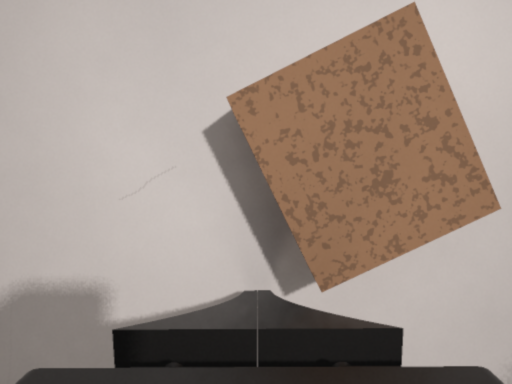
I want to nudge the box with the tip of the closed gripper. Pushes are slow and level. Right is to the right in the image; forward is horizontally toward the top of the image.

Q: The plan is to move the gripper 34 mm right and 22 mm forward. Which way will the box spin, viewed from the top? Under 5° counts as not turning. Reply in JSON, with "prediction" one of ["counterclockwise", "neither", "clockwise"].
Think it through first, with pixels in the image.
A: The push goes from [257, 300] to [345, 245].
In the image, it goes mostly right.
The center of mass is at [355, 154]. Projected to the push's height, it's at [350, 155].
The push's line passes below the center of mass.
Pushing right, below the center of mass, turns it counterclockwise.
Answer: {"prediction": "counterclockwise"}
